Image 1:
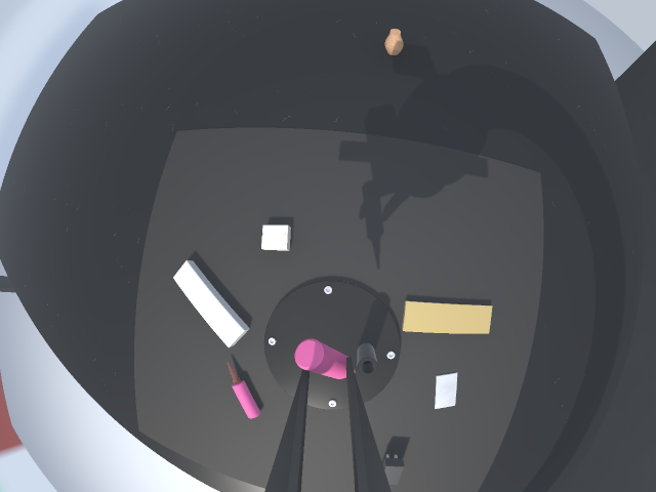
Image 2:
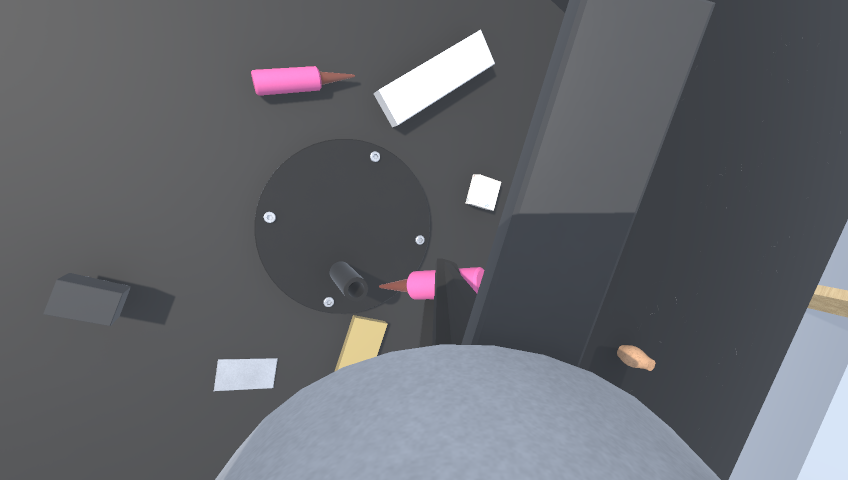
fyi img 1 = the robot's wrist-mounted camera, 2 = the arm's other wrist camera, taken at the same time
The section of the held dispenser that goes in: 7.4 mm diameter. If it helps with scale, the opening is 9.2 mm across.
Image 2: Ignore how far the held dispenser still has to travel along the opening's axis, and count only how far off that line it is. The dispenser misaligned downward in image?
No

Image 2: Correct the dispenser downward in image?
Yes

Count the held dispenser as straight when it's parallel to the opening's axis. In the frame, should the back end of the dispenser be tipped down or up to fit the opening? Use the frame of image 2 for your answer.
down

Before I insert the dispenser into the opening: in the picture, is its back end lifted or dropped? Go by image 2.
Lifted

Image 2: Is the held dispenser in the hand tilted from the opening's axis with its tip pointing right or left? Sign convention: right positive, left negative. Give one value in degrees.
-30

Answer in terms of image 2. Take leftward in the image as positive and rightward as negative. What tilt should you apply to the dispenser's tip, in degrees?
-30°
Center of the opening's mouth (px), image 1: (367, 367)
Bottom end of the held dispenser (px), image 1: (354, 371)
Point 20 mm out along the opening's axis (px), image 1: (369, 377)
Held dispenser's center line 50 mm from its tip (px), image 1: (316, 357)
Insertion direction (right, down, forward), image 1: [0.11, 0.13, 0.99]
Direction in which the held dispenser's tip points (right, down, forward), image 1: [0.41, 0.53, 0.74]
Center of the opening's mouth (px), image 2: (356, 289)
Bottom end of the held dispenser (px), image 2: (380, 286)
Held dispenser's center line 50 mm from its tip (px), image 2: (466, 283)
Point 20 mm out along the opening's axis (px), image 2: (366, 300)
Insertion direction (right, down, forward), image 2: [-0.42, -0.16, 0.89]
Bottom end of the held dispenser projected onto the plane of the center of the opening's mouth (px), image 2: (367, 275)
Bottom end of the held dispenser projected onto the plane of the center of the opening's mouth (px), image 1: (354, 360)
